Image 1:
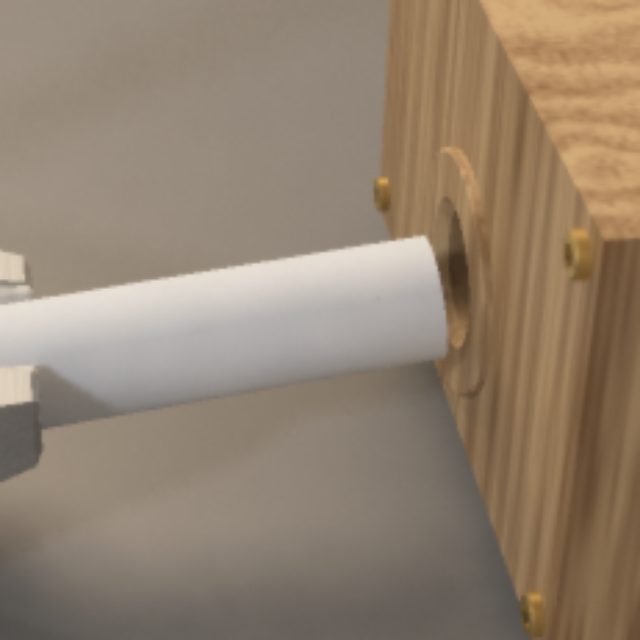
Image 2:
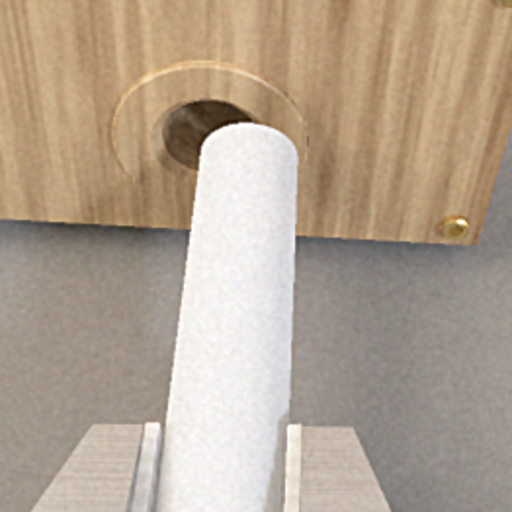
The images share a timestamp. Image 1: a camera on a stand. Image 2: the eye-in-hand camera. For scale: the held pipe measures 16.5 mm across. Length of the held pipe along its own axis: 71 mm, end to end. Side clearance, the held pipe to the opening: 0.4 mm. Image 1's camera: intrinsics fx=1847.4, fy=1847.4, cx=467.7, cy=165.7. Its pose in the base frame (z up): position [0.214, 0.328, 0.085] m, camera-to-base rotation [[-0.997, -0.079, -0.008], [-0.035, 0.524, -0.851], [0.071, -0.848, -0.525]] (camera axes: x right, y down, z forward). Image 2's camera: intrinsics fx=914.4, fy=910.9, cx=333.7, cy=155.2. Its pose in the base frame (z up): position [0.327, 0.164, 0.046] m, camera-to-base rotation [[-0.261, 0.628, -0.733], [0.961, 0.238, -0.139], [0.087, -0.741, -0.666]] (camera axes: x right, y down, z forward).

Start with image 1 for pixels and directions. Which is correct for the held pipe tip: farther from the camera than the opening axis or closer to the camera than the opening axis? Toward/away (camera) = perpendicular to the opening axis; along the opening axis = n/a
Closer
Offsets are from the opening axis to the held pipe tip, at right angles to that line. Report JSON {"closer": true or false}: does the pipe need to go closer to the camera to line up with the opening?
{"closer": false}
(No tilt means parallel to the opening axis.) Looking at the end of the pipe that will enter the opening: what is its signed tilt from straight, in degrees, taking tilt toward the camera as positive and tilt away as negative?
3°
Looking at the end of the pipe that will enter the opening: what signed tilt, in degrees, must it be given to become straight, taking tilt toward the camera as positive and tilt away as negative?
-3°
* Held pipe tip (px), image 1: (433, 296)
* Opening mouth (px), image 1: (450, 272)
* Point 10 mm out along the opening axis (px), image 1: (379, 278)
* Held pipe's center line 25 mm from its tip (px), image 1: (247, 328)
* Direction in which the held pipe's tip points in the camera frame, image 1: [0.97, -0.15, 0.18]
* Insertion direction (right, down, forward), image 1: [0.97, -0.06, 0.23]
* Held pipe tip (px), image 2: (249, 157)
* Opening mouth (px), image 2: (210, 144)
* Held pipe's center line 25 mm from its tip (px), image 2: (239, 277)
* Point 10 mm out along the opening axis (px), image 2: (204, 183)
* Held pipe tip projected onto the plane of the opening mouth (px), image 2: (251, 141)
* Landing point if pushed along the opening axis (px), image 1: (463, 294)
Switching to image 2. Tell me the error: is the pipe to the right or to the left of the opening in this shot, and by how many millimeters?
To the right, 7.0 millimeters
